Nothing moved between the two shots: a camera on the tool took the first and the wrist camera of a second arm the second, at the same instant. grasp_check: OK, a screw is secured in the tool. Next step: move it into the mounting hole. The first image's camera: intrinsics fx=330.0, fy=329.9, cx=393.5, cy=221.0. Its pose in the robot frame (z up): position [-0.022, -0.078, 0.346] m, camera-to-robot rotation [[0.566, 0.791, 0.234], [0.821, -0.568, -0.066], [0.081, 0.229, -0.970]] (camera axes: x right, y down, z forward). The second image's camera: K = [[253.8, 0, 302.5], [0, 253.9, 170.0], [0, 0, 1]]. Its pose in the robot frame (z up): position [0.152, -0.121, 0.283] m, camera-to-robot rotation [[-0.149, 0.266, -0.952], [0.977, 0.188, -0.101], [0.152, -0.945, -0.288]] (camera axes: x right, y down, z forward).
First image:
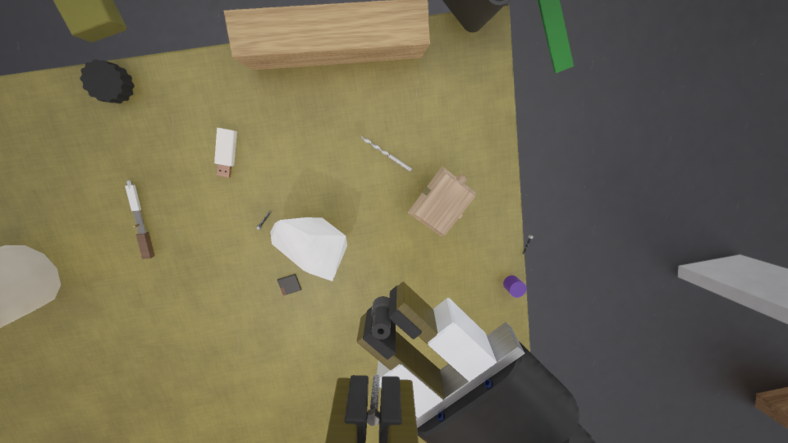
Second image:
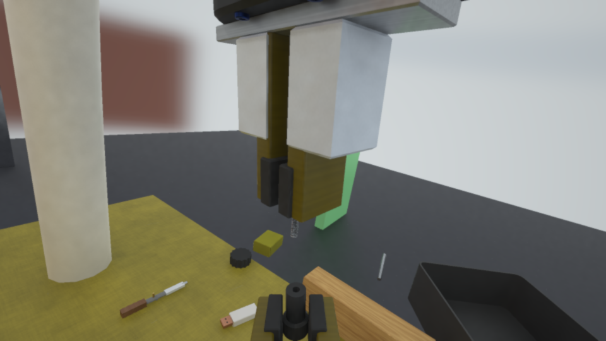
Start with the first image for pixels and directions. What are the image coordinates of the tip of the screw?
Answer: (376, 377)

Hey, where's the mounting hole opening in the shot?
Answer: (380, 331)

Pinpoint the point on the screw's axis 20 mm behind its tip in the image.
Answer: (373, 415)

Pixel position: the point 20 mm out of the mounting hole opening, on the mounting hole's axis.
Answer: (378, 359)

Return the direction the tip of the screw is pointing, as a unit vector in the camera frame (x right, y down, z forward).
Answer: [0.01, -0.22, 0.97]

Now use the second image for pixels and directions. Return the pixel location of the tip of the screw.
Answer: (293, 235)

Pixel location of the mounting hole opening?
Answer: (296, 289)

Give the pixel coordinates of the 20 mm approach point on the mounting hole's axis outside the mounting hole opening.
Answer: (296, 251)

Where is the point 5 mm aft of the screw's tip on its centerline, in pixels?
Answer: (294, 225)

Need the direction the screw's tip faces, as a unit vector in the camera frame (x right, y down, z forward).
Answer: [-0.09, 0.97, 0.22]

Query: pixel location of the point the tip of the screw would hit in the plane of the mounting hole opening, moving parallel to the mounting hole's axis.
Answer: (293, 291)

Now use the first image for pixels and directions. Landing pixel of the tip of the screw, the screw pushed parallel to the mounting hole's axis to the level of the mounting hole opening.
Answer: (380, 334)

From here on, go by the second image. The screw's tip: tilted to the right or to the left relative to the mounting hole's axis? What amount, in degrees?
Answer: Left, 4.2°

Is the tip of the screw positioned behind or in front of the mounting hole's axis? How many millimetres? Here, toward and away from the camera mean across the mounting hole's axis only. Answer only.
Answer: In front, 1.2 mm

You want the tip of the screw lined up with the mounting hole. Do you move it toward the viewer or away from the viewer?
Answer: Away

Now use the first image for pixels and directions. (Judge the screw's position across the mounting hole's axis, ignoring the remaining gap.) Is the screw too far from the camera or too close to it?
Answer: Too far from the camera, by 1.7 mm.

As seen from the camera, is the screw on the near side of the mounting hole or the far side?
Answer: far
